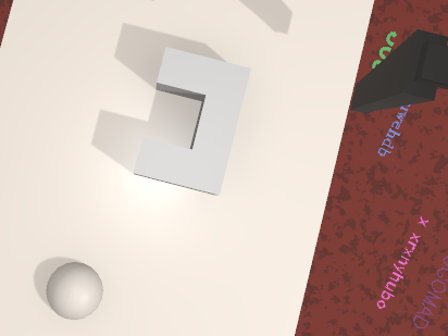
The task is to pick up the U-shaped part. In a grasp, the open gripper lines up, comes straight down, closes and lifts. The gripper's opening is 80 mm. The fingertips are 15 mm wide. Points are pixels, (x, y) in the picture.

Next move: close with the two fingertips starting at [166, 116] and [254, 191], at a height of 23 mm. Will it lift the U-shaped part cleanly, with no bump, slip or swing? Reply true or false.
true
